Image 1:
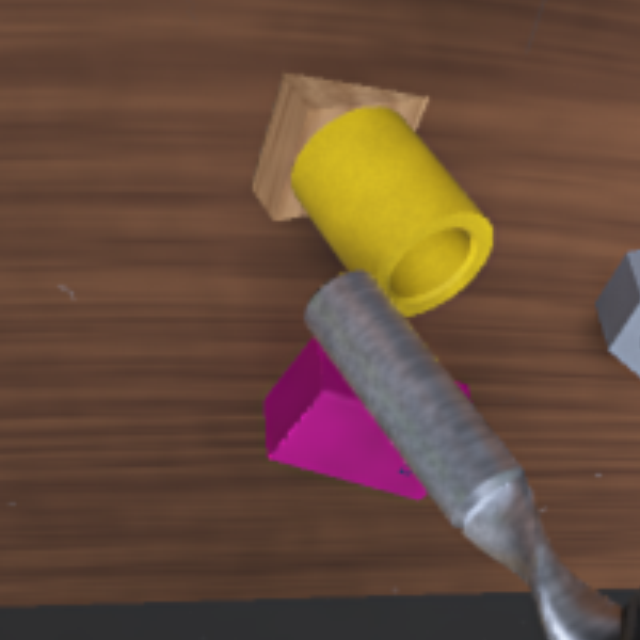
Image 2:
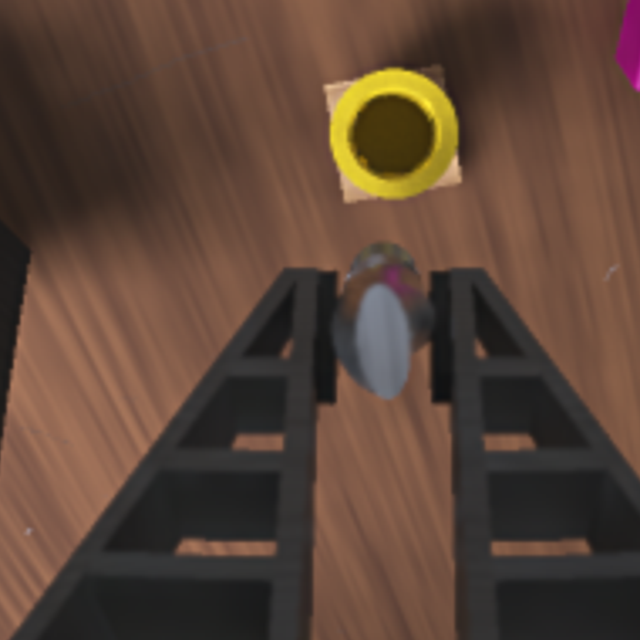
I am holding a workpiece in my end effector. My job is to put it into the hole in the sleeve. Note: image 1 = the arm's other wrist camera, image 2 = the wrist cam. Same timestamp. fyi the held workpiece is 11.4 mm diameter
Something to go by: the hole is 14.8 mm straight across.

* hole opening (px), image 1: x=433, y=266
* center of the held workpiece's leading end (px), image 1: x=336, y=295
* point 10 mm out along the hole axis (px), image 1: x=466, y=310
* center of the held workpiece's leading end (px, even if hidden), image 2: x=383, y=275
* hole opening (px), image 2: x=394, y=133
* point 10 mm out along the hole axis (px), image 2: x=394, y=133
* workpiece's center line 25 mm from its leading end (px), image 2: x=383, y=288
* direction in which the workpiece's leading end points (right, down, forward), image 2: [0.00, -0.05, 1.00]
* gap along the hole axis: 0.0064 m
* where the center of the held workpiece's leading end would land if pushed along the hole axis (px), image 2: x=383, y=270
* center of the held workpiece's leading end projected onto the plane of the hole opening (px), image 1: x=315, y=265
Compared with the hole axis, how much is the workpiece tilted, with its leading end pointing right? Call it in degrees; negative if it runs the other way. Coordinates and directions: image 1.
-1
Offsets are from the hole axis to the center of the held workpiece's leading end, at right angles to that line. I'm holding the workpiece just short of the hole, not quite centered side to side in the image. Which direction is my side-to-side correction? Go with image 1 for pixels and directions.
Rightward.
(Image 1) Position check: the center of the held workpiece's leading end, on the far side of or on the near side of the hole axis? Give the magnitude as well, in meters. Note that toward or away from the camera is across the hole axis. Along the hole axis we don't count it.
0.0193 m to the near side
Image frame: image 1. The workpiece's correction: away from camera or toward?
Away from the camera.
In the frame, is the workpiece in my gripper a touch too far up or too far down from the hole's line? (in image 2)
down
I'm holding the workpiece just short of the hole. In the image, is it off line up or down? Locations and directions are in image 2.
down
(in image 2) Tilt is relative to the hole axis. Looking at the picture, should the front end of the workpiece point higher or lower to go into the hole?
higher
